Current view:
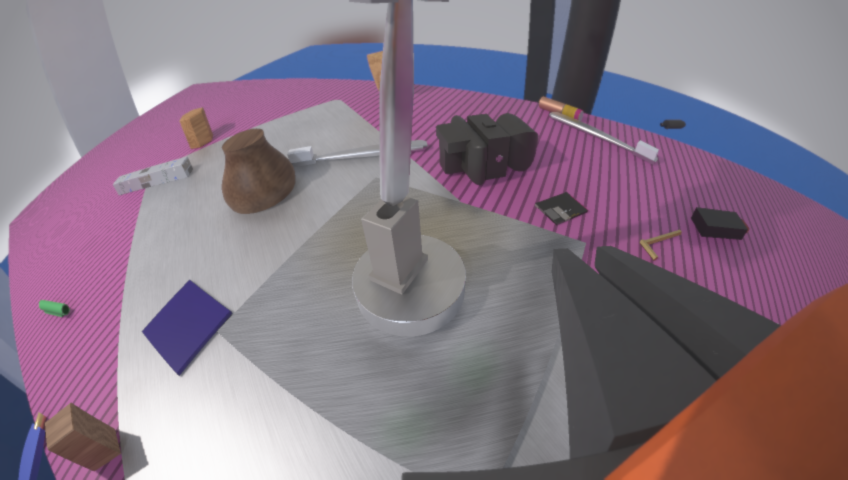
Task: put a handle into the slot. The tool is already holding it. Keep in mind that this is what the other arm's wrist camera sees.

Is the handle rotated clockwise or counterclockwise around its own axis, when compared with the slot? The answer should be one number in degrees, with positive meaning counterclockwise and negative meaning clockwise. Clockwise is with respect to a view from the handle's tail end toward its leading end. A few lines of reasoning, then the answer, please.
Across its leading end, its midline runs from (387, 205) to (401, 197)
Matched to the slot, that would run from (389, 206) to (399, 196)
So it's rolled about 18° clockwise
Final answer: -18
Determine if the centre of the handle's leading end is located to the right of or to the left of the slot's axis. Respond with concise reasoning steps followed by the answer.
Leading end at (394, 201), slot at (390, 208)
Gap along the axis ≈ 3.0 mm
Pushed straight in, it lands at (395, 206)
Its miss has a component of 5.6 px right
Scale that way ≈ 2.33 px/mm
Offset = 5.6 / 2.33 = 2.4 mm
Final answer: right
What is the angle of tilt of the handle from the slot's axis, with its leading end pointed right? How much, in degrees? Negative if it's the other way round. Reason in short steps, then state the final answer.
Leading end at (394, 201)
50 mm back along its center line: (397, 88)
If it were straight, that would be at (380, 88)
The difference has a component of 16.2 px right
At about 2.91 px/mm, that's 16.2 / 2.91 = 5.6 mm
Its tail end leans asin(5.6 / 50) = 6° that way, so its leading end points left
Final answer: -6
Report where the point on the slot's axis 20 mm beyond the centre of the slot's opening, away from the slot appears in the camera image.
(384, 169)
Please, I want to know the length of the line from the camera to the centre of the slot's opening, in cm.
14.7 cm
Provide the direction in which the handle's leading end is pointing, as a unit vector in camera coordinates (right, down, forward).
[-0.07, 0.71, 0.70]
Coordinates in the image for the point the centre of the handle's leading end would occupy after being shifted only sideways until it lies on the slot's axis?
(389, 203)
